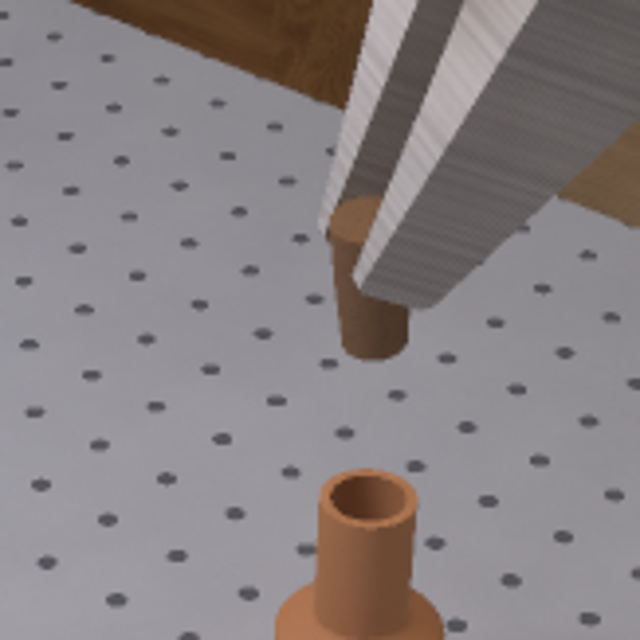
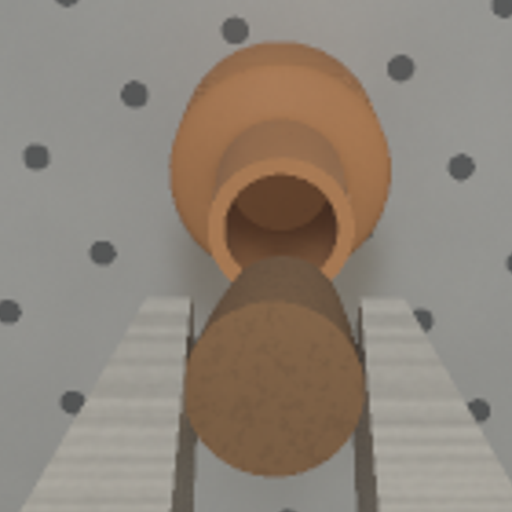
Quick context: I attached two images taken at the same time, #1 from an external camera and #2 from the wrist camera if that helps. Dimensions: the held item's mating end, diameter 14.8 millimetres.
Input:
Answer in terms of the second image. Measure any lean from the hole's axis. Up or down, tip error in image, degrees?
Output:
Down 6°

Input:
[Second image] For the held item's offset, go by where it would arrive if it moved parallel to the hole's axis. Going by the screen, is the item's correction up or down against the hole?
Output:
The correction is down on the screen.

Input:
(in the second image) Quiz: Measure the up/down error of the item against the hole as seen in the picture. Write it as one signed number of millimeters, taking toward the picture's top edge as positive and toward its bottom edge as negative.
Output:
+1.0 mm

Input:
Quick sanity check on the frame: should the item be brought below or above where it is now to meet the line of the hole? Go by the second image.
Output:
Below

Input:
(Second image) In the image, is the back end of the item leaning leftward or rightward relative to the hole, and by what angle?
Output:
Leftward, 2°

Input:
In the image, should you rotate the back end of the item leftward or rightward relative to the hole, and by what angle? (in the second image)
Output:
Rightward, 2°
